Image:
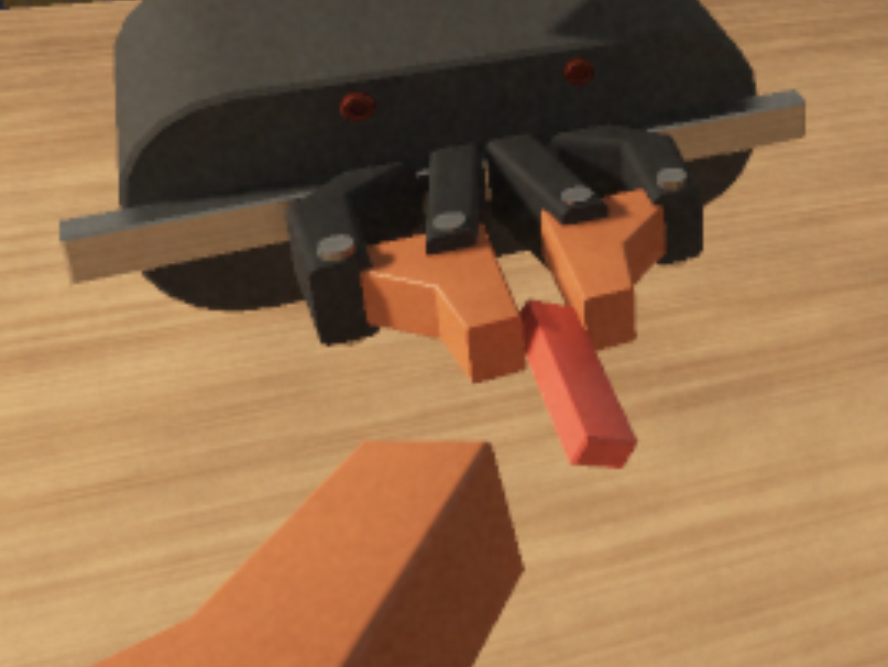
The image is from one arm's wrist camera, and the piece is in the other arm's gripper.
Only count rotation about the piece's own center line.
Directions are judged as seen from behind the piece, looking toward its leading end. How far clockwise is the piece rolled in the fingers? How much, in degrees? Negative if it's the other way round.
-29
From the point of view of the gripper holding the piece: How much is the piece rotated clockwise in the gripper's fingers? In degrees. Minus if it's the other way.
-29
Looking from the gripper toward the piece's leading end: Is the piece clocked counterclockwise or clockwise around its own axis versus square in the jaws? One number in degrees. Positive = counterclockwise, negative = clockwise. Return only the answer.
+29
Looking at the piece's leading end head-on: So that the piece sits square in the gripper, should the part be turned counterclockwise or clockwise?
Counterclockwise
